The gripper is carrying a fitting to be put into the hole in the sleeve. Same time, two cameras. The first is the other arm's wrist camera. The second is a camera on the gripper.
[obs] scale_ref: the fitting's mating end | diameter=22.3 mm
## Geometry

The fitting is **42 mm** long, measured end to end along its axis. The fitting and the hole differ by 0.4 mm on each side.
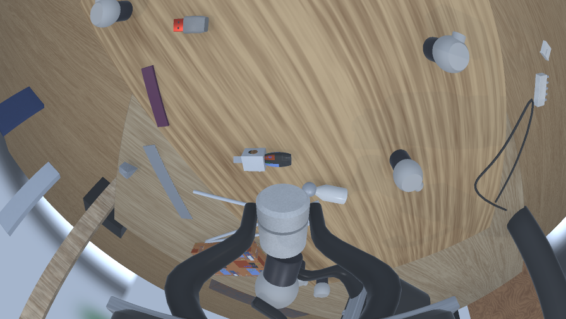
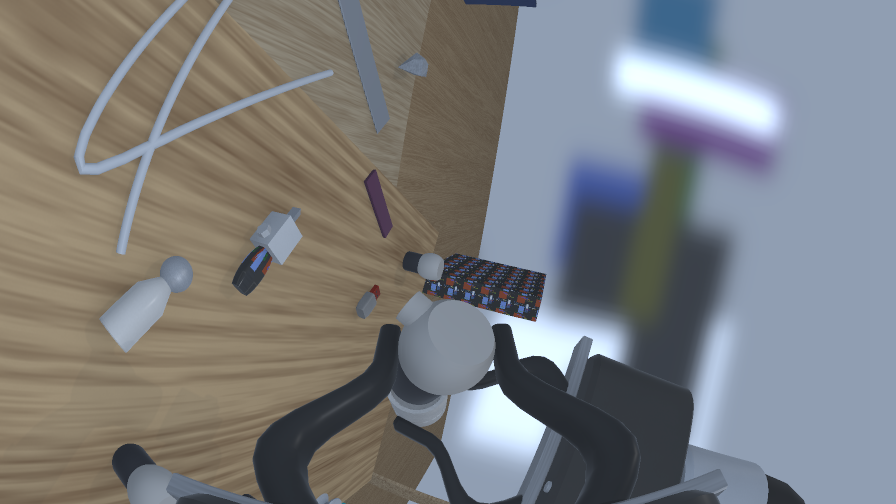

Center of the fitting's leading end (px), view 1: [285, 253]
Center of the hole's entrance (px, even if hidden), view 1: [282, 240]
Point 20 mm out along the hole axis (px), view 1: [282, 259]
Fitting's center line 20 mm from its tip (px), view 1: [279, 277]
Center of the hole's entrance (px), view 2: [416, 382]
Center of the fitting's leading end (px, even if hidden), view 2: [415, 378]
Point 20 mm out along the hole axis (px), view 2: [414, 366]
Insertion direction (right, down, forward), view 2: [-0.04, 0.64, 0.77]
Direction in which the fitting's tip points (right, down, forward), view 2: [-0.40, 0.61, 0.68]
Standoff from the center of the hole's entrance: 12 mm
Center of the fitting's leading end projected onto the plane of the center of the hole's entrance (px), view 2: [416, 386]
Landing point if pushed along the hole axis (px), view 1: [285, 241]

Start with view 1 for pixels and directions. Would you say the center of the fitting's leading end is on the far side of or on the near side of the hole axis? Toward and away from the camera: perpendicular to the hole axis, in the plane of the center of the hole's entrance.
Near side

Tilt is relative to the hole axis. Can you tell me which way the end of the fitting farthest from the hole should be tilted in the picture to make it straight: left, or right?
Right

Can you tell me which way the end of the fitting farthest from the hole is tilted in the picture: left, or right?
Left

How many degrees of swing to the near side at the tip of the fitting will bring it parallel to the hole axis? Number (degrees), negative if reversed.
19
